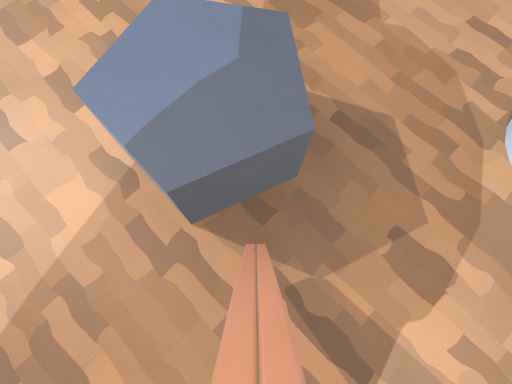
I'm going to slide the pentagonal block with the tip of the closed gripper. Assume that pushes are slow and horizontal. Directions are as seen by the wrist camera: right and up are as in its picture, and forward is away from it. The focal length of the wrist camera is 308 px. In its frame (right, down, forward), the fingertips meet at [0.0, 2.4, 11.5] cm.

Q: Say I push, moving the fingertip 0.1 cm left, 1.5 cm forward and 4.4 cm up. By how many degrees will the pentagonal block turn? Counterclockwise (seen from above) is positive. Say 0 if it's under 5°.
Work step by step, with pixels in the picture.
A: The push goes from [255, 256] to [254, 145].
In the picture, it goes mostly up.
The center of mass is at [208, 110]. Projected to the push's height, it's at [210, 118].
The push's line passes right of the center of mass.
Pushing up, right of the center of mass, turns it counterclockwise.
Answer: 15

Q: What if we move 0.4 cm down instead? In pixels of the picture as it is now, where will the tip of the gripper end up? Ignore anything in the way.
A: [255, 268]
